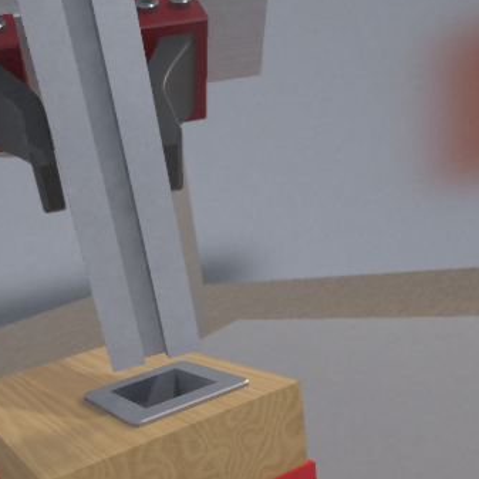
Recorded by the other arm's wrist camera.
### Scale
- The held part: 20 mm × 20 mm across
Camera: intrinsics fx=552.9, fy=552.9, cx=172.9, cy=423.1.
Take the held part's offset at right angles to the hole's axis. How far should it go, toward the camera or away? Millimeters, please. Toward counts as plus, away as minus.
-8.4 mm
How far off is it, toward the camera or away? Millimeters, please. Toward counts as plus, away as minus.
+8.4 mm
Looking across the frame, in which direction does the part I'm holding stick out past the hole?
To the left.
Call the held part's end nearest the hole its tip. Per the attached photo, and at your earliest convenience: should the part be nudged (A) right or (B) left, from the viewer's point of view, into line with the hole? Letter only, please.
A
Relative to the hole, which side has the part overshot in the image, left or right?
Left
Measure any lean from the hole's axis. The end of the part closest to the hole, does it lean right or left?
It leans right.
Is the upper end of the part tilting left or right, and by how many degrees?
Left, 1.6 degrees
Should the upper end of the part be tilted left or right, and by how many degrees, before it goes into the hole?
Right, 1.6 degrees
